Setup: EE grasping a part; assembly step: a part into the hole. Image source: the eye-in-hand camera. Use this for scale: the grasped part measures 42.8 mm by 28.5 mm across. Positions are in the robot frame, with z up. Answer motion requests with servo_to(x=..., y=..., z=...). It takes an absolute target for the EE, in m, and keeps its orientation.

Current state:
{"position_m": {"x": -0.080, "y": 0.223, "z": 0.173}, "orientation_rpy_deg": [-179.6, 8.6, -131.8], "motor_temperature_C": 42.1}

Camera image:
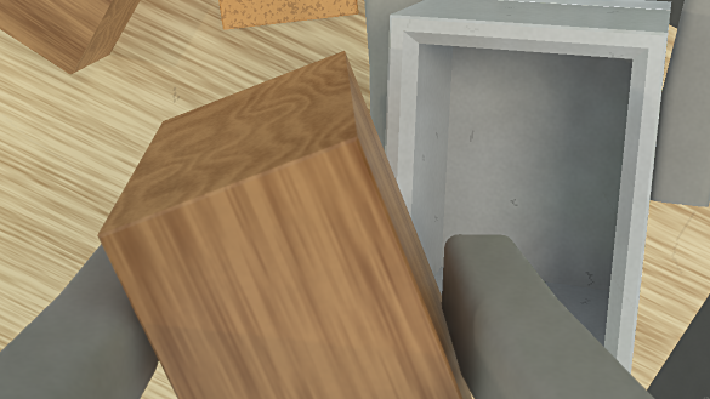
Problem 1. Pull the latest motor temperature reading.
42.1 C
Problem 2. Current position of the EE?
{"x": -0.080, "y": 0.223, "z": 0.173}
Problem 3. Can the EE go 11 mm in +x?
servo_to(x=-0.069, y=0.223, z=0.173)
